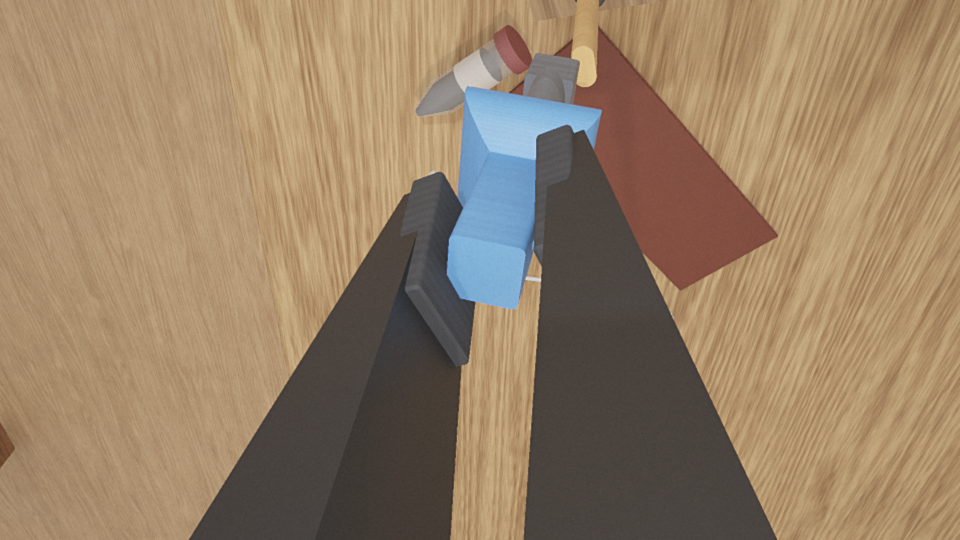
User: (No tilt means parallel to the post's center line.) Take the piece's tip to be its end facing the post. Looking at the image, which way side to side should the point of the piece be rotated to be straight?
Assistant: Left
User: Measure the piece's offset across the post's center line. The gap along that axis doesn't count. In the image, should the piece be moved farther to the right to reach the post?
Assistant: Yes
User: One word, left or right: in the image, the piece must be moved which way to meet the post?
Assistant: right
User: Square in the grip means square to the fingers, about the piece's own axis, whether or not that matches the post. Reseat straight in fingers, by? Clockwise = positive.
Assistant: -30°
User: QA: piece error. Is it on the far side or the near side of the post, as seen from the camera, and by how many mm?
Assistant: Far side, 1.0 mm
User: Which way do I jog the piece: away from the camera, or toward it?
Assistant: toward
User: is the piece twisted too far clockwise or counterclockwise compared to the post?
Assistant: clockwise
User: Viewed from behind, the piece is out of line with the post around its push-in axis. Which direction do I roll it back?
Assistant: Counterclockwise
